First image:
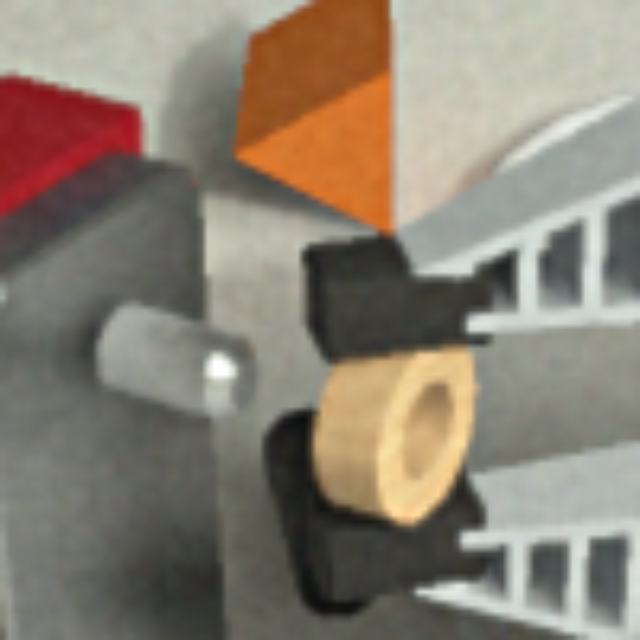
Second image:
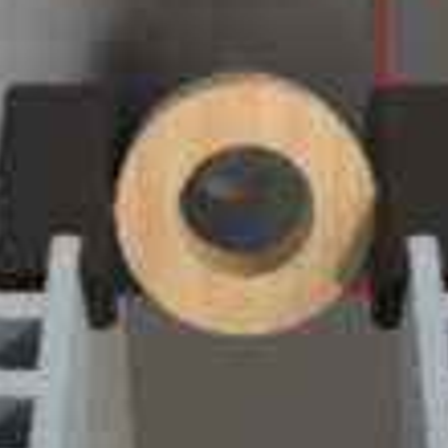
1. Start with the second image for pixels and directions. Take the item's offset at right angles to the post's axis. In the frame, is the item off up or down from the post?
down
